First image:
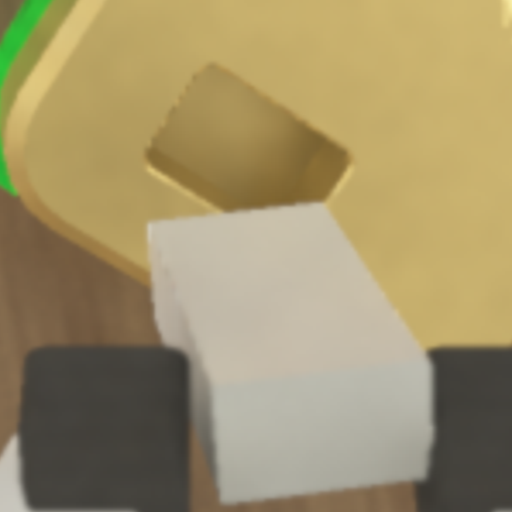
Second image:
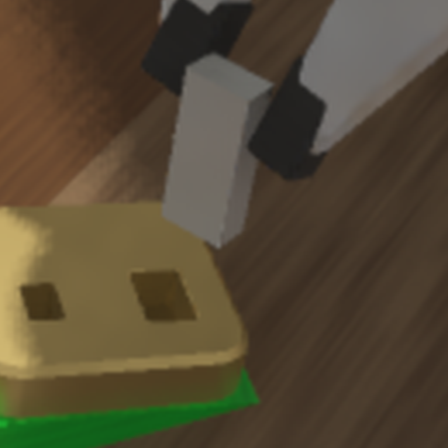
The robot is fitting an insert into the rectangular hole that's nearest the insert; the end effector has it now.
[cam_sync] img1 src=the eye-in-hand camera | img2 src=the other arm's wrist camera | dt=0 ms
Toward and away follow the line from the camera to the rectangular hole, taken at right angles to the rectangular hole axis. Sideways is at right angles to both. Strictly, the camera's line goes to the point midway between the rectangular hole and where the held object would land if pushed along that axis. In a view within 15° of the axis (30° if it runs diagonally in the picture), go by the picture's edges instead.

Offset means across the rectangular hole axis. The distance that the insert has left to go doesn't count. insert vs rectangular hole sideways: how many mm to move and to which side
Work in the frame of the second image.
4.0 mm, left
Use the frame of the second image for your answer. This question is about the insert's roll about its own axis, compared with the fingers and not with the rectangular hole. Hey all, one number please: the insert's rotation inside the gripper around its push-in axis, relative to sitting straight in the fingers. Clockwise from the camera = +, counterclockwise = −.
-4°
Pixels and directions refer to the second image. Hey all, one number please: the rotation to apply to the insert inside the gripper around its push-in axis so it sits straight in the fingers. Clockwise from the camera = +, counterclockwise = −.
4°
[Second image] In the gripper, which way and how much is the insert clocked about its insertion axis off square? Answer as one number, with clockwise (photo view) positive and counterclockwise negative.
-4°
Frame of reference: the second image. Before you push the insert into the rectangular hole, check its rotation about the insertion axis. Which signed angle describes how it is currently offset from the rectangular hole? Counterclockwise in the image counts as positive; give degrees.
+38°
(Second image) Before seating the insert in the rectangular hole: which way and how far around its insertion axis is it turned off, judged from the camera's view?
counterclockwise 38°
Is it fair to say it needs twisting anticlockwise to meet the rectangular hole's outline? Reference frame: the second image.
No
